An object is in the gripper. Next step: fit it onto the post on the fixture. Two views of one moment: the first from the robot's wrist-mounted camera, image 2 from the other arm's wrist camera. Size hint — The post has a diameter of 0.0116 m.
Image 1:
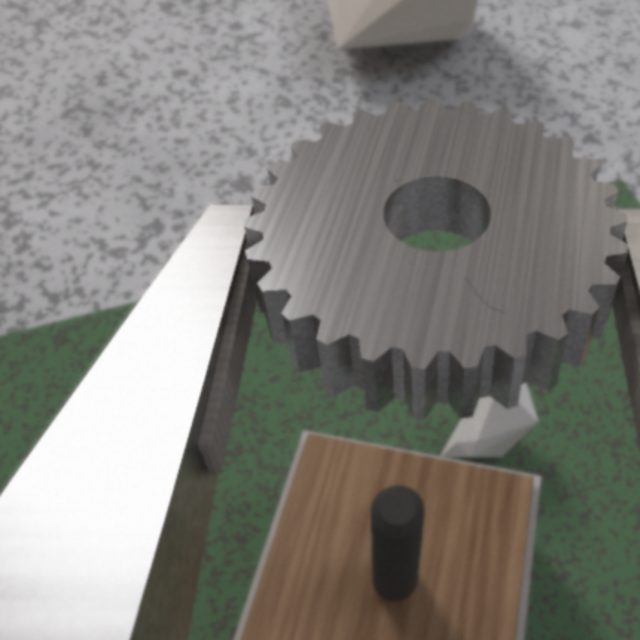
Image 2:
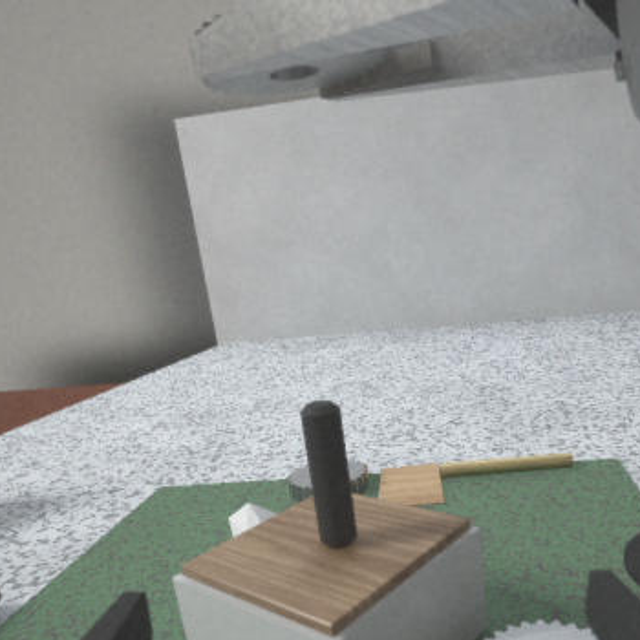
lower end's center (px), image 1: x=436, y=266
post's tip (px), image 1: x=398, y=507
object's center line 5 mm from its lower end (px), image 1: x=436, y=238
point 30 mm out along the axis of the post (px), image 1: x=400, y=438
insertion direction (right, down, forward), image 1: [-0.06, 0.65, 0.76]
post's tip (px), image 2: x=319, y=403
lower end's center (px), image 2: x=294, y=73
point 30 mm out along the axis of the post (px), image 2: x=303, y=297
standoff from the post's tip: 83.7 mm
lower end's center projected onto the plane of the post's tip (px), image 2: x=339, y=400
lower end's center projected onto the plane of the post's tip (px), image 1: x=414, y=528

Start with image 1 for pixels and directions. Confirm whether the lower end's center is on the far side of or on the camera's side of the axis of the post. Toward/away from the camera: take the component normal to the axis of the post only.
camera's side

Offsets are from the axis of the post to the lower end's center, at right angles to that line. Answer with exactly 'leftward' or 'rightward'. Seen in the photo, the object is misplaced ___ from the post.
rightward

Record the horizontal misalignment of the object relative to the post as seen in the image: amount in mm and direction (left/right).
3.8 mm right

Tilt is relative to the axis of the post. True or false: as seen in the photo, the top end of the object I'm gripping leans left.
True

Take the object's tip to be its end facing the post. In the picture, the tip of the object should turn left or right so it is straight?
left

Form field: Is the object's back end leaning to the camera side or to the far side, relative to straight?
The back end leans 2° to the far side.

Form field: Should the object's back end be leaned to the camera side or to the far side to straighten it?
The back end should be leaned 2° to the camera side.
